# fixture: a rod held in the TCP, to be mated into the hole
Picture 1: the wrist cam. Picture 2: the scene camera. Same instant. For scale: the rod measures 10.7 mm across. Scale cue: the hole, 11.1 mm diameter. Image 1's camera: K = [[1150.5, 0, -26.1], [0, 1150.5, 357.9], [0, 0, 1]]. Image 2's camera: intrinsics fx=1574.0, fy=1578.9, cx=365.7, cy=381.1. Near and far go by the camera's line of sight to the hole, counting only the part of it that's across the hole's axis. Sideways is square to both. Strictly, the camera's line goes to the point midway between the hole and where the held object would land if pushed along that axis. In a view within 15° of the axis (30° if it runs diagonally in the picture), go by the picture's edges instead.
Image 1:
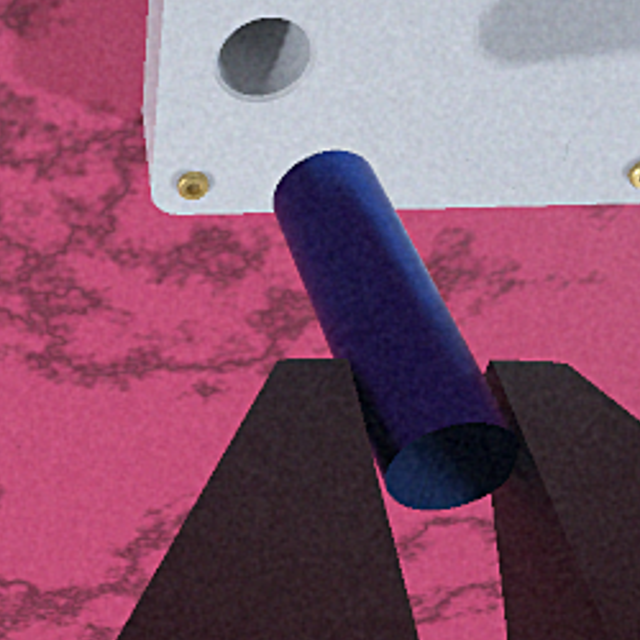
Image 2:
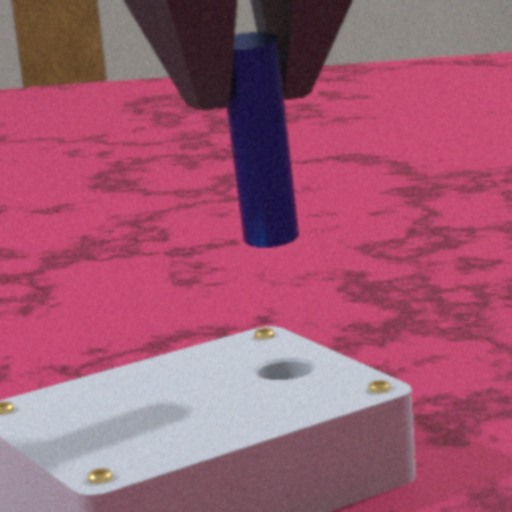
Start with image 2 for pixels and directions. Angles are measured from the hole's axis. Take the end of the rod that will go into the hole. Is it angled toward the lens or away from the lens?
Away from the lens
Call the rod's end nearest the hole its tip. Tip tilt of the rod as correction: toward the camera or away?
As correction, the tip should be tilted 6.6° toward the camera.
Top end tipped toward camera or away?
toward
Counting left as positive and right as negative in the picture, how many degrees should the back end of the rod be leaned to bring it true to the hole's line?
-2.0°
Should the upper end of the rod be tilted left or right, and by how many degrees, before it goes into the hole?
Right, 2.0 degrees
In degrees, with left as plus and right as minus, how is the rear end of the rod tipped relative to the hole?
+2.0°
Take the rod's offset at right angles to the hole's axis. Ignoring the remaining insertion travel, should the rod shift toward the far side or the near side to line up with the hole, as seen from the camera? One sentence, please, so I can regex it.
It should shift toward the far side.
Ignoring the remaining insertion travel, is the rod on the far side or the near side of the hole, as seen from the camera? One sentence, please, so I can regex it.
It is on the near side.
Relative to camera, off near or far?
Near
